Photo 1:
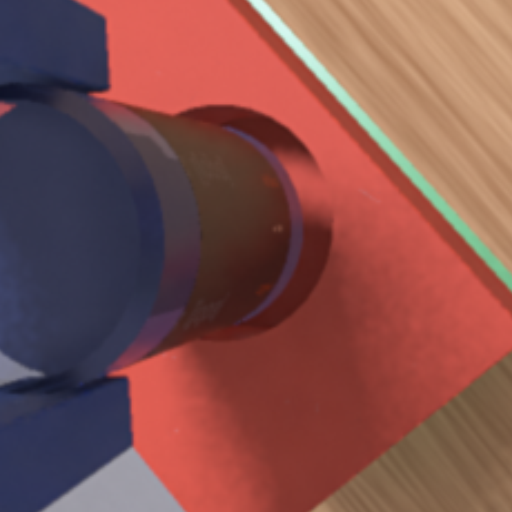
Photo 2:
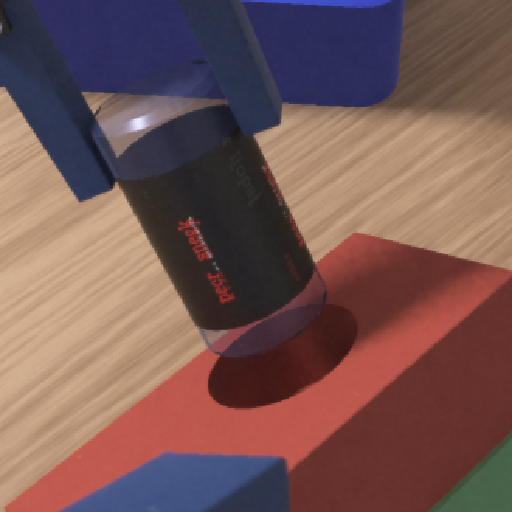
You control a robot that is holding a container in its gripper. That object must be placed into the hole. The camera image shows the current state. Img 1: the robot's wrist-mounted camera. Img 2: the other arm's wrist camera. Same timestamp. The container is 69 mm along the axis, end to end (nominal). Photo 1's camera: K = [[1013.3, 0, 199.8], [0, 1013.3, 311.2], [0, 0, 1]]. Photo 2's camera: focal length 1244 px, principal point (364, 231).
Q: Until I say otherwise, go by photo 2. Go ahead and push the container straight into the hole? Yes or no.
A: Yes. It's lined up and straight, so guide it straight in.
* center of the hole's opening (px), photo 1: (216, 224)
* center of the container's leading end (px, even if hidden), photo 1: (207, 227)
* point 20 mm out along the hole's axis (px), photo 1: (179, 225)
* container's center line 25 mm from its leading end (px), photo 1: (155, 231)
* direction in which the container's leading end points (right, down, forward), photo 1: [0.32, -0.10, 0.94]
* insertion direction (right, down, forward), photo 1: [0.32, -0.09, 0.94]
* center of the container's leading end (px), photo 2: (269, 320)
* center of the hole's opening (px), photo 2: (282, 353)
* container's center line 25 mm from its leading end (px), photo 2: (229, 242)
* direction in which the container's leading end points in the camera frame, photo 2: [0.37, 0.82, 0.44]
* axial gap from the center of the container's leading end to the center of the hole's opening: 10.0 mm
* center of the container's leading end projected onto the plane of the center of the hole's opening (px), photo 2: (284, 349)
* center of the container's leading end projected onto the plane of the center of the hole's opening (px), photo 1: (224, 226)

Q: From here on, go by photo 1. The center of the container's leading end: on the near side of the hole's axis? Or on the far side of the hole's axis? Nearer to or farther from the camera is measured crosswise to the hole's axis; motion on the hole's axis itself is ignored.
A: near side

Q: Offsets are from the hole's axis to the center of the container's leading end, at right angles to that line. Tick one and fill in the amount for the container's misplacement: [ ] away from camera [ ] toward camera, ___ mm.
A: Toward camera, 1.6 mm
